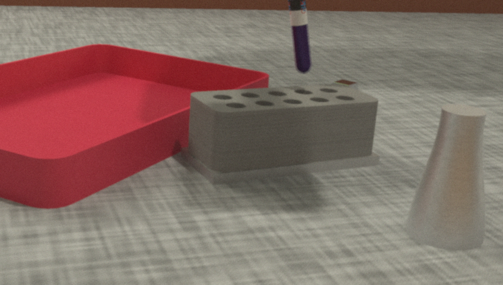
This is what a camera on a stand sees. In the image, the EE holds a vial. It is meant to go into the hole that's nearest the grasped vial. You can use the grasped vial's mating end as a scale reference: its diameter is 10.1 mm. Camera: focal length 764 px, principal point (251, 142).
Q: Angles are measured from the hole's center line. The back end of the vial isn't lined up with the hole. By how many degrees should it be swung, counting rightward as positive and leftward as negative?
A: +10.8°
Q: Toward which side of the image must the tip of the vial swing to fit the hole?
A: Left
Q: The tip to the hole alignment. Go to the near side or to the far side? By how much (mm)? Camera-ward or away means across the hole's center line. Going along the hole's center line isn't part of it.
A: Unclear from this view: somewhere between 13.0 mm to the near side and 1.0 mm to the near side. I'd look again from closer, or from another side.
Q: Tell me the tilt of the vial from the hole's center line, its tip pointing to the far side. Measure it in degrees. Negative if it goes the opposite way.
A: +1.4
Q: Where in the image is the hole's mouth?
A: (303, 91)
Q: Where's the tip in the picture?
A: (304, 73)
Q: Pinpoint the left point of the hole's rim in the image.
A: (294, 90)
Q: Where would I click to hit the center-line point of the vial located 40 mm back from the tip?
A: (297, 7)
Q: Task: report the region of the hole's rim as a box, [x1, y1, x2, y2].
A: [294, 89, 313, 94]
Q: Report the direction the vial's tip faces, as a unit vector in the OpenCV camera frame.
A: [0.12, 0.94, 0.31]
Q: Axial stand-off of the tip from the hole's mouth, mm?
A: 10.5 mm
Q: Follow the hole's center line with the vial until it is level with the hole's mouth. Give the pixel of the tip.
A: (302, 90)
